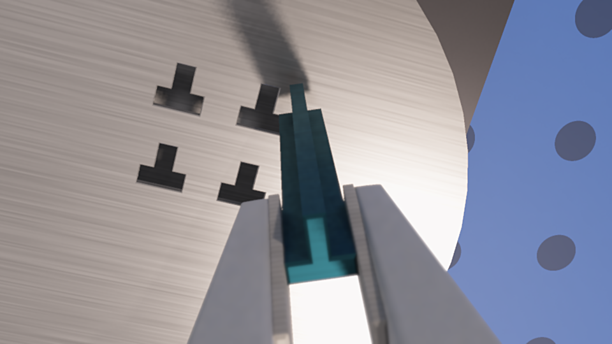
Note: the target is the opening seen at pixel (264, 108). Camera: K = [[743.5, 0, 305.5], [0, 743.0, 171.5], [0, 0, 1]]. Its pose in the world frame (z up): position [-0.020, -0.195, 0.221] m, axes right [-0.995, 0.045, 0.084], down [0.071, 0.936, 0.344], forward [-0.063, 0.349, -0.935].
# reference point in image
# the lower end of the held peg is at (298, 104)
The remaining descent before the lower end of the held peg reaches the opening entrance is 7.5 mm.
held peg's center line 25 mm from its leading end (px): (303, 134)
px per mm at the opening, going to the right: 4.0
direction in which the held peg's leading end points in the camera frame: [-0.04, -0.33, 0.94]
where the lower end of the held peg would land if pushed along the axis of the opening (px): (296, 96)
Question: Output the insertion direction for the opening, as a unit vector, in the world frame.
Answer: [0.00, 0.00, -1.00]
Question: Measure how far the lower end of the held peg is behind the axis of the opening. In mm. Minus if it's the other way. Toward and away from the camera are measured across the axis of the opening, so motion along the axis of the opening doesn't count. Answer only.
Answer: -1.4
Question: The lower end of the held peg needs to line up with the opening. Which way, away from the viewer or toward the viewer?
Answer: away
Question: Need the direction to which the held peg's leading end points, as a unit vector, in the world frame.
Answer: [-0.04, 0.01, -1.00]
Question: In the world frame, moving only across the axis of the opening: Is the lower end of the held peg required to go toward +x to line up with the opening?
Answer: yes
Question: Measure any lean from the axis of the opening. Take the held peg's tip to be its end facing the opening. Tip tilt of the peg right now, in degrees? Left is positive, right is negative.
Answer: -2°
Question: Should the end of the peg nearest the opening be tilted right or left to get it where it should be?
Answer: left
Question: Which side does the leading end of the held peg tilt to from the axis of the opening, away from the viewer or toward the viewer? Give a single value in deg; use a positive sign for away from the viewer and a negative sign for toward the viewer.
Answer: 1
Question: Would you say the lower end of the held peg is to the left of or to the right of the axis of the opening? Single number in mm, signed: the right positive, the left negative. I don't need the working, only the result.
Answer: 8.4
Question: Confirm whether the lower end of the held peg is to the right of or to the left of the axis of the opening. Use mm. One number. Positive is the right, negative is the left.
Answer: 8.4
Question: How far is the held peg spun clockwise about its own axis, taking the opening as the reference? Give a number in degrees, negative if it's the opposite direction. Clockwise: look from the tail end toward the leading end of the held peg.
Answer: -23
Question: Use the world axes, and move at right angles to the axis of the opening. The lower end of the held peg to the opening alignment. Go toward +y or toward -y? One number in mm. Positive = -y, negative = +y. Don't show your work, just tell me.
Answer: -2.5
